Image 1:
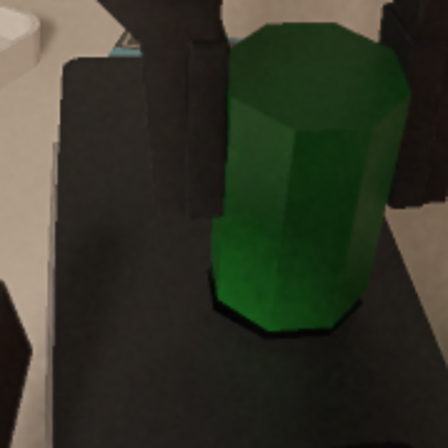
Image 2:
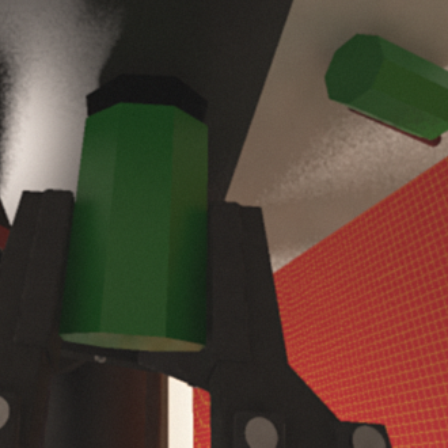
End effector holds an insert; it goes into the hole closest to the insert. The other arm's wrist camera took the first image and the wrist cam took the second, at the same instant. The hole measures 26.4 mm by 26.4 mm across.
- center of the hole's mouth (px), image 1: (284, 286)
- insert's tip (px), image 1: (288, 271)
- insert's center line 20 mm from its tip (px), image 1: (300, 187)
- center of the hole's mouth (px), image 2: (145, 113)
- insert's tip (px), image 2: (145, 133)
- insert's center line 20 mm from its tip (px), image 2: (139, 221)
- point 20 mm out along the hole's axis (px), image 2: (142, 193)
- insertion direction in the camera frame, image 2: [0.05, -0.81, 0.58]
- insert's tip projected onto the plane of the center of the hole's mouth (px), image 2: (146, 116)
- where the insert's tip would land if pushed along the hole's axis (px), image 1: (285, 290)
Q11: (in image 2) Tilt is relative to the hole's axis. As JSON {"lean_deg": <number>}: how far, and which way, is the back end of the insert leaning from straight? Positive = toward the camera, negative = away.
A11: {"lean_deg": -8}
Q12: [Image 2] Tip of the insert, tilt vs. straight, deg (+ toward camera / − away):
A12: 8°
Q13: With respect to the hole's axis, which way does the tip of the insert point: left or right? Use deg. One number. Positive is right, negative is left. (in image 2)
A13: 1
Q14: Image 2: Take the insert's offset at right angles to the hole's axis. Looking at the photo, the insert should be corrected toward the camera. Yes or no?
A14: Yes
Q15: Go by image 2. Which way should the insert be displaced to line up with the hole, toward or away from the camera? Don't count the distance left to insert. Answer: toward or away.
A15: toward
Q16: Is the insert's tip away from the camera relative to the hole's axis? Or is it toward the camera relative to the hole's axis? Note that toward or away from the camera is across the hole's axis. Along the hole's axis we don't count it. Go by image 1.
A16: toward
